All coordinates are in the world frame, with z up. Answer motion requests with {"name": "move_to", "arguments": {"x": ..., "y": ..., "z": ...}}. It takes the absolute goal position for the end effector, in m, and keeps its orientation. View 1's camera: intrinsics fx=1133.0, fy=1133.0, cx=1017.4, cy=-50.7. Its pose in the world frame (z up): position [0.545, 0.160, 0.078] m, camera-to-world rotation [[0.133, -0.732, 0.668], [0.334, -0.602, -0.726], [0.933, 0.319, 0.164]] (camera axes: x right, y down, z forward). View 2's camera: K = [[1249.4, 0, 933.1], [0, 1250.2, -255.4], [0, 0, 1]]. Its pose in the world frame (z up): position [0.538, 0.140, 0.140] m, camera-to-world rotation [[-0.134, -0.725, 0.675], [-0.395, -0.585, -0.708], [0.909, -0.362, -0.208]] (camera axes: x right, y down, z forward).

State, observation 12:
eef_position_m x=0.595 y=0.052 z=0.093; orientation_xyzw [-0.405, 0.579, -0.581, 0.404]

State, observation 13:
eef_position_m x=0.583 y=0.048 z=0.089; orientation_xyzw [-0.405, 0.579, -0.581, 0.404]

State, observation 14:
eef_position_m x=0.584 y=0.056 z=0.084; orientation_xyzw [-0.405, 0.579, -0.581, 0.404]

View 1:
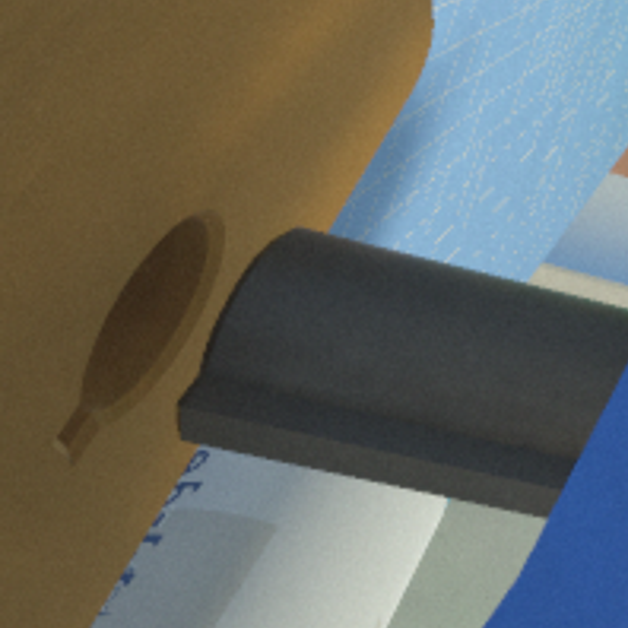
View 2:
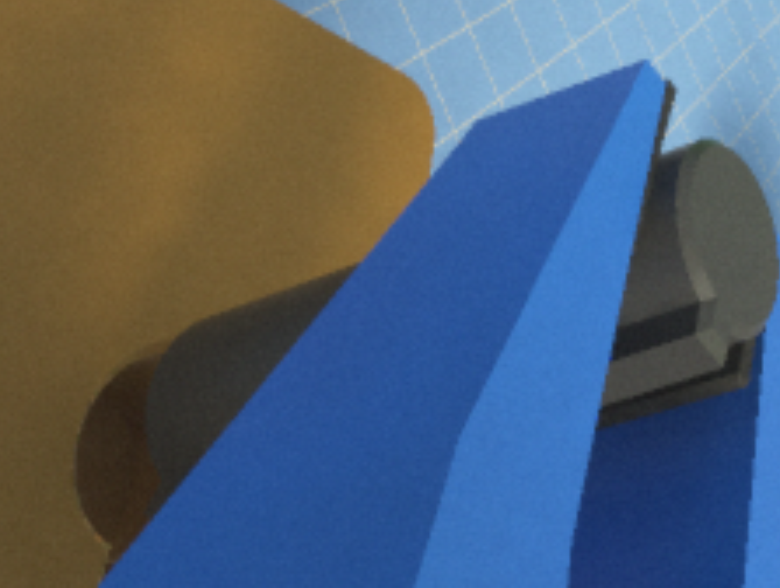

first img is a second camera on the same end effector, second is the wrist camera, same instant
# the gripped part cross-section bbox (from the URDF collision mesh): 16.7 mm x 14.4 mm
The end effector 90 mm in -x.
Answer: {"name": "move_to", "arguments": {"x": 0.494, "y": 0.056, "z": 0.084}}
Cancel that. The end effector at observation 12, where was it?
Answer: x=0.595 y=0.052 z=0.093
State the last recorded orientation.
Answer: [-0.405, 0.579, -0.581, 0.404]
